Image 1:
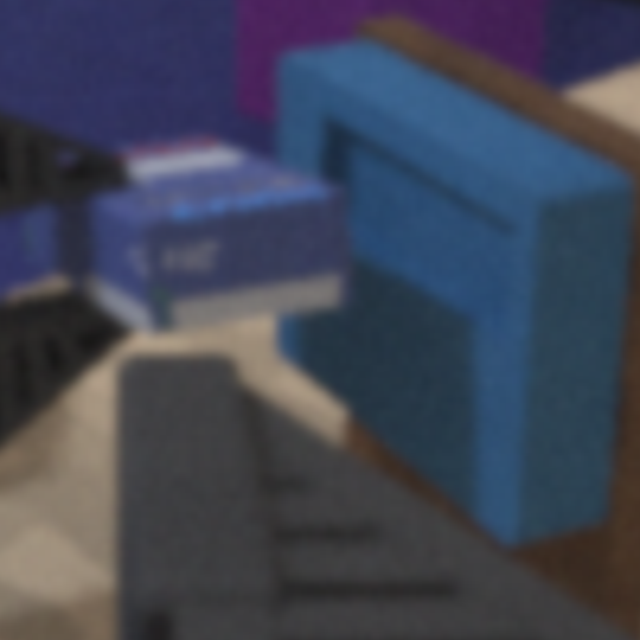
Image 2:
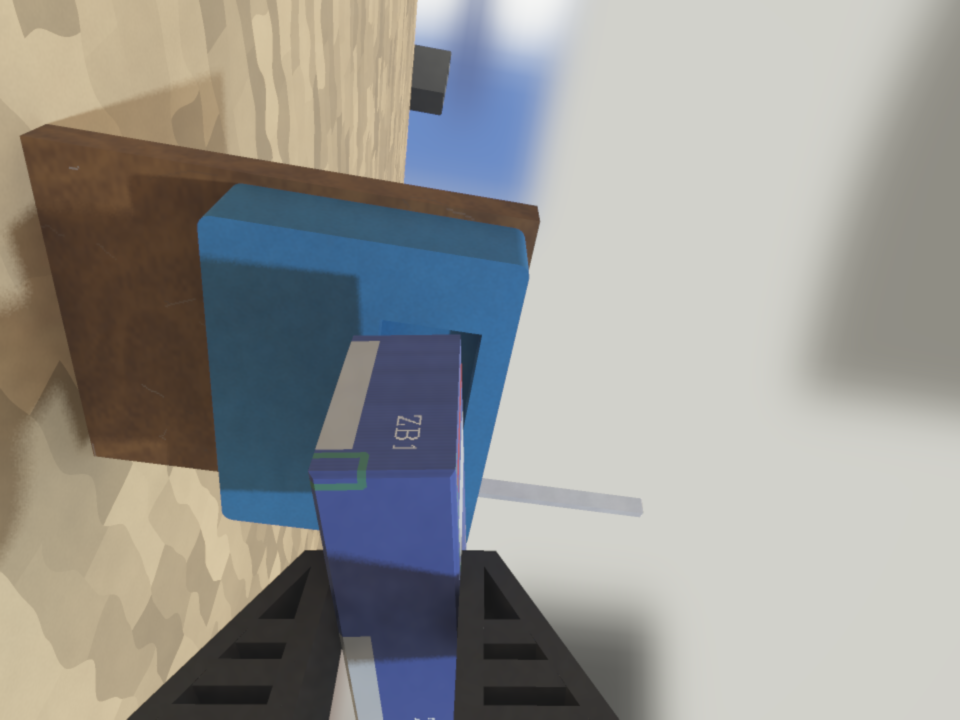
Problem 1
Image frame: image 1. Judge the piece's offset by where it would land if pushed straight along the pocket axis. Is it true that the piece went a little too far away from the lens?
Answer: Yes

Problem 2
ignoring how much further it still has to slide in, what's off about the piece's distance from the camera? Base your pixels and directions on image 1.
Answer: it's too far

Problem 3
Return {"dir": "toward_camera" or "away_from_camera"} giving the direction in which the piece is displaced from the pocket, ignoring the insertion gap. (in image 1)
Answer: {"dir": "away_from_camera"}

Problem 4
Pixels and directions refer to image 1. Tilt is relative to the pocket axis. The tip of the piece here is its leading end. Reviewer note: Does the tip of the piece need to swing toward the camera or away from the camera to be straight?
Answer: The tip needs to swing 2.7° away from the camera.

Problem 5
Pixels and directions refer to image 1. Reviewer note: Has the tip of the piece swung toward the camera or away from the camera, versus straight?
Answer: The tip has swung 2.7° toward the camera.

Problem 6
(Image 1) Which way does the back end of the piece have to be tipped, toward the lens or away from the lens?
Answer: Toward the lens

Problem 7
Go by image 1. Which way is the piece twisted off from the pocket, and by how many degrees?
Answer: Counterclockwise, 10.0°

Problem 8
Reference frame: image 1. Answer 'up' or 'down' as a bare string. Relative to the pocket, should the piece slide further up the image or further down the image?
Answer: down

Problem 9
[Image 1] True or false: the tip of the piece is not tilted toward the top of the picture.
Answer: True
